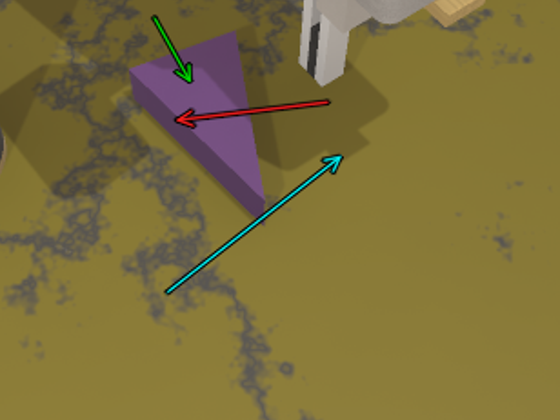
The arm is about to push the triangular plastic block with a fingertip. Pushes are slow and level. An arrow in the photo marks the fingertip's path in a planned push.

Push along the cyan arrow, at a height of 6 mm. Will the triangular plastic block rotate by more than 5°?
Yes
